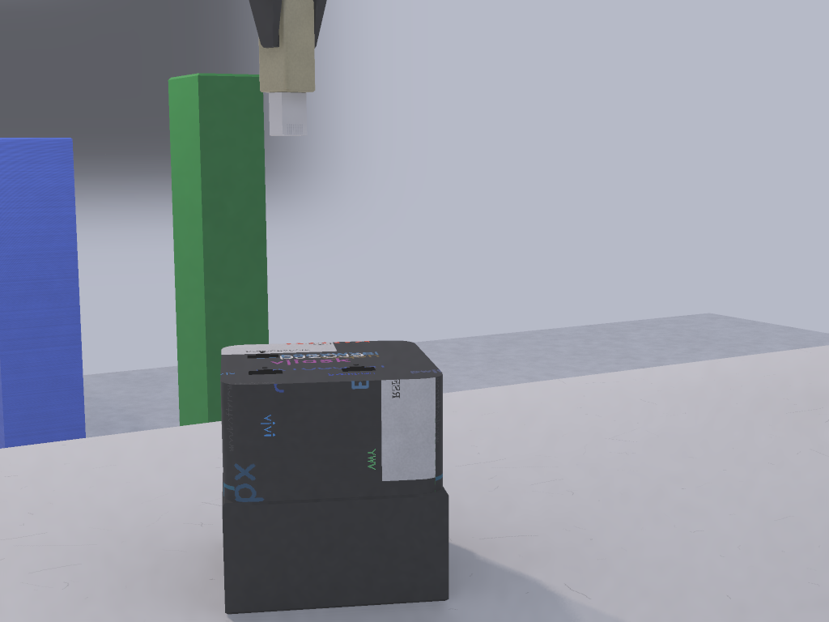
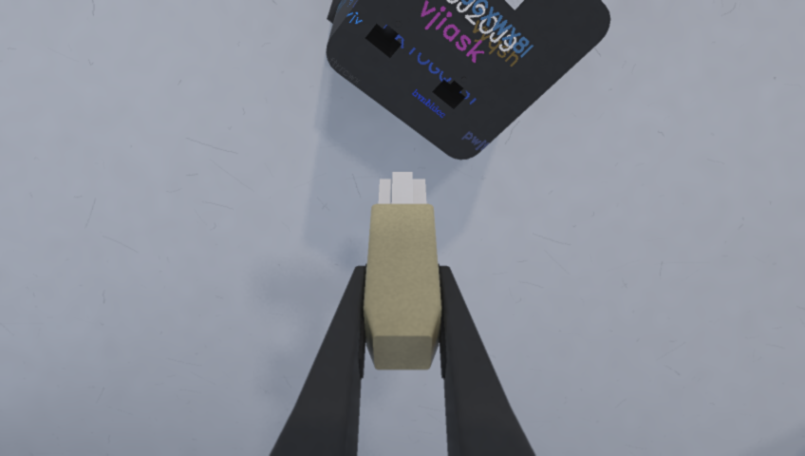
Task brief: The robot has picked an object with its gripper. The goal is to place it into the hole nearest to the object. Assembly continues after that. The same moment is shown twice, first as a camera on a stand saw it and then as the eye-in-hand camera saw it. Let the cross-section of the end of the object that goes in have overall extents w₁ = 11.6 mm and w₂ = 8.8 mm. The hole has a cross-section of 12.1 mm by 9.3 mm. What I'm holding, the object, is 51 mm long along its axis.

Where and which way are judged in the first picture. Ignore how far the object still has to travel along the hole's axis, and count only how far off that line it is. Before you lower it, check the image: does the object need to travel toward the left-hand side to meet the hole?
Yes
